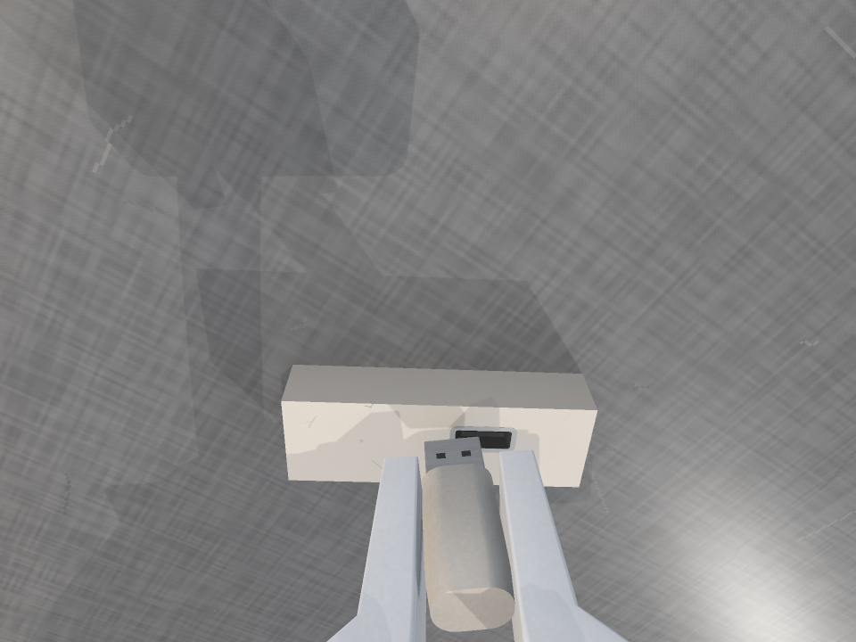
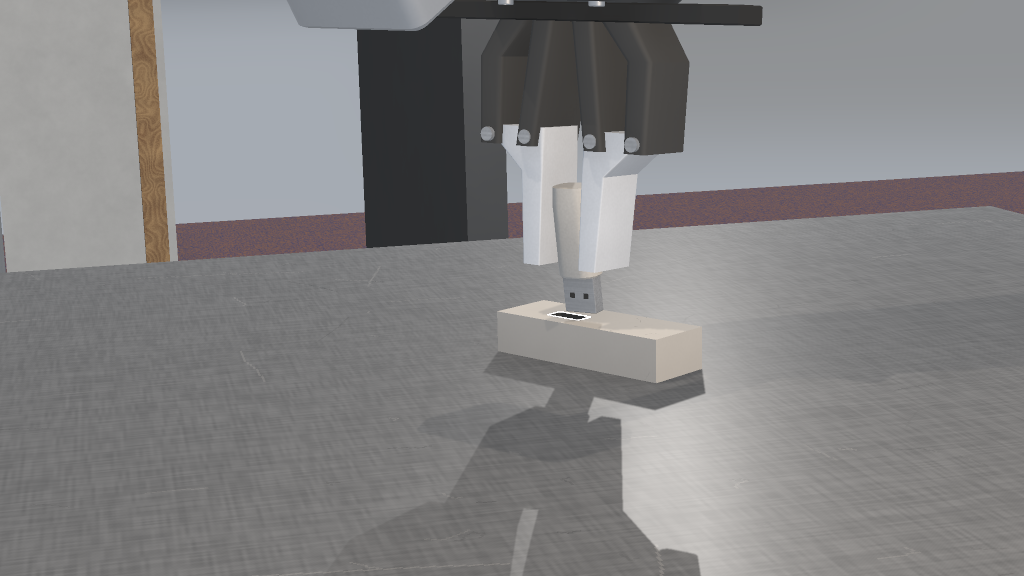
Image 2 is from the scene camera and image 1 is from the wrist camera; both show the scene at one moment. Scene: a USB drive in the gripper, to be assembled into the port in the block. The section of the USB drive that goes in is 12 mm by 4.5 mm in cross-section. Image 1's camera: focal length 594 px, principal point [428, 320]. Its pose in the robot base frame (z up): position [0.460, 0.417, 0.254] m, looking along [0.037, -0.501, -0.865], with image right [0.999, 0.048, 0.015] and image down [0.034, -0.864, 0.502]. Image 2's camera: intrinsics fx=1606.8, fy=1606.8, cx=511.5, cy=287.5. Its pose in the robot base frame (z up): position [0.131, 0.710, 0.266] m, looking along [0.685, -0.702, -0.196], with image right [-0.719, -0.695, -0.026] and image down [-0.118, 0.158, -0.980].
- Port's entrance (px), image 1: [482, 439]
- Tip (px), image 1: [452, 446]
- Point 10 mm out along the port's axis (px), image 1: [487, 471]
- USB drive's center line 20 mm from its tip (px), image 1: [460, 511]
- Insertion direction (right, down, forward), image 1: [-0.01, -0.50, 0.86]
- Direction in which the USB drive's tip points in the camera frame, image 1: [-0.04, -0.42, 0.91]
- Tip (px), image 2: [584, 310]
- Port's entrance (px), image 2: [569, 315]
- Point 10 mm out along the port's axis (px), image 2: [568, 286]
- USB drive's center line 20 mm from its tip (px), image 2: [578, 251]
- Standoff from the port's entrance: 2.7 mm
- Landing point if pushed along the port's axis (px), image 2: [584, 318]
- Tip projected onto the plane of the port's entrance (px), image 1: [451, 438]

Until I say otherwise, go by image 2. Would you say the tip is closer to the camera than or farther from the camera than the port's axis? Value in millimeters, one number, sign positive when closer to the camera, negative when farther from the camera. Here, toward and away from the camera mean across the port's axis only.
+4.8

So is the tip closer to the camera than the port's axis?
Yes

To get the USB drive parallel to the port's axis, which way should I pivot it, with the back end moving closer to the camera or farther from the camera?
Farther

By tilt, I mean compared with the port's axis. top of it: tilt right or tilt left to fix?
right

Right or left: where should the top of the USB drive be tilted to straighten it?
right

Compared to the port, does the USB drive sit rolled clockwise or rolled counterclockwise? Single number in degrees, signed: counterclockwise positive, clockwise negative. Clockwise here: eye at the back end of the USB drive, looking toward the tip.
+7

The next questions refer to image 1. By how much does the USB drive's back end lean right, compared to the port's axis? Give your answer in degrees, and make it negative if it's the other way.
+2

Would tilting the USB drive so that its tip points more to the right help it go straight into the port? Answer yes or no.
yes
